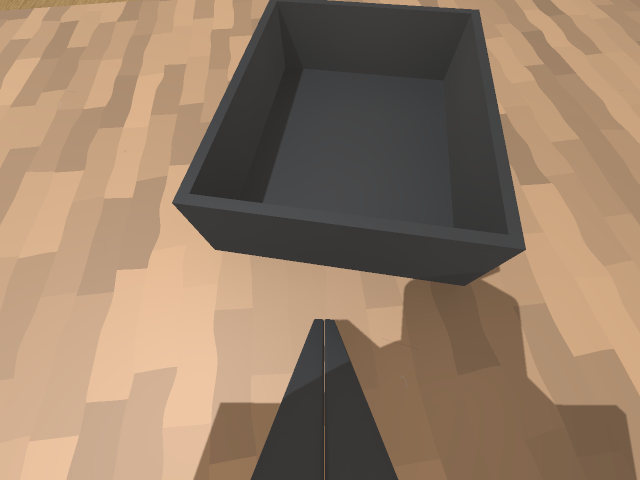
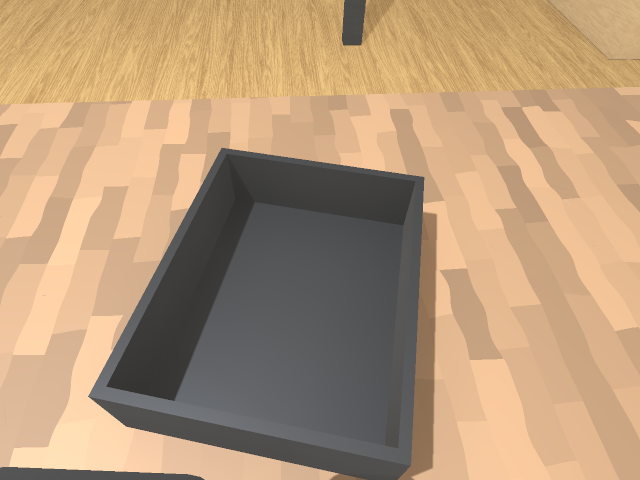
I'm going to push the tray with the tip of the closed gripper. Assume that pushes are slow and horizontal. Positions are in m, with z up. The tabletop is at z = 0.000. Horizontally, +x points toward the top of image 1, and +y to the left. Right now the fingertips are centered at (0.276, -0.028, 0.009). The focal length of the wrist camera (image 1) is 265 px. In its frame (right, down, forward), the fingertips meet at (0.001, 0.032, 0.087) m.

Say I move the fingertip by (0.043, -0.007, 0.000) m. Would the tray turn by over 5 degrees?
No.

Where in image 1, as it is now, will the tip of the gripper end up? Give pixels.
(340, 222)

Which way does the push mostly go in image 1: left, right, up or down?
up

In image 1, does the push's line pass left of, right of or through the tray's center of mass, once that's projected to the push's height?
Through it

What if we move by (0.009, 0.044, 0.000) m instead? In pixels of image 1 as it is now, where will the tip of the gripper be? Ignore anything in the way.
(196, 308)

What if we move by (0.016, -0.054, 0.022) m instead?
(516, 267)

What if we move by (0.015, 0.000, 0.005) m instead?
(323, 287)
